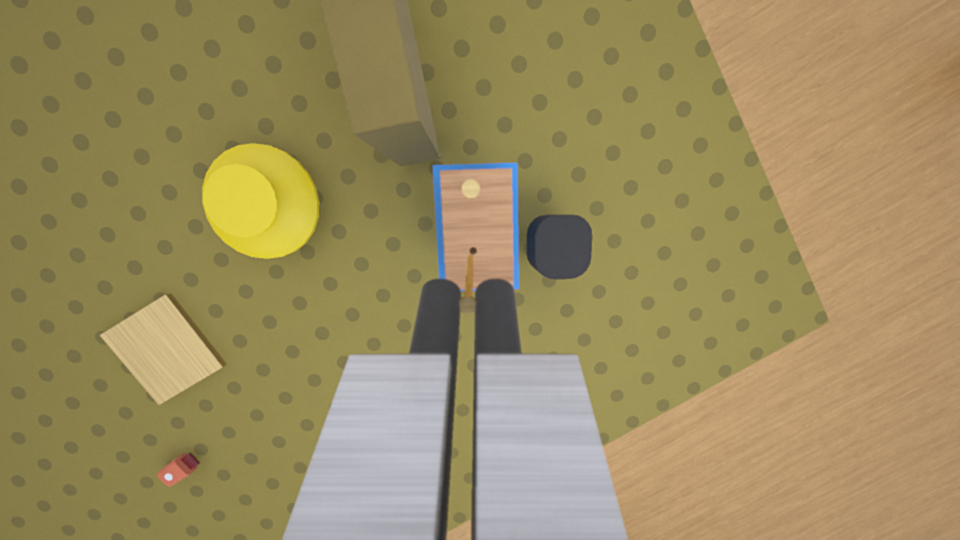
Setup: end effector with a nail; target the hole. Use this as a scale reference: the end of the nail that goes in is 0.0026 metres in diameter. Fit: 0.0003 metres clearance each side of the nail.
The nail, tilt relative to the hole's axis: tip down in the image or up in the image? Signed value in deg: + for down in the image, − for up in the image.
-16

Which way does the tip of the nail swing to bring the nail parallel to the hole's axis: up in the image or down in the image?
down

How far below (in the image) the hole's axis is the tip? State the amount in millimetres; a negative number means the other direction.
1.1

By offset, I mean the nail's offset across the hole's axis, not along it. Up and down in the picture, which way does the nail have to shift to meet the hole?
Up

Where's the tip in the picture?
(470, 254)

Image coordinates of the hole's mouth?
(473, 250)

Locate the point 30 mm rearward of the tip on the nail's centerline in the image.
(468, 290)

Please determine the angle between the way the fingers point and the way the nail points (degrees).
15°

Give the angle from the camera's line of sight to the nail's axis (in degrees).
23°

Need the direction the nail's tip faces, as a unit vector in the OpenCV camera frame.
[0.00, -0.43, 0.90]

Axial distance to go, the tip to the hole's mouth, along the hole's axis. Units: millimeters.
Hard to tell when looking along the axis: roughly 0 to 11 mm. A side view would help.

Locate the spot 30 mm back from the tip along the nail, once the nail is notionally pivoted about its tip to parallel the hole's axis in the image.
(470, 265)

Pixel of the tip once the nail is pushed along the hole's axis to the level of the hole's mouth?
(470, 253)

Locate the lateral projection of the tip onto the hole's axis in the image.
(473, 251)
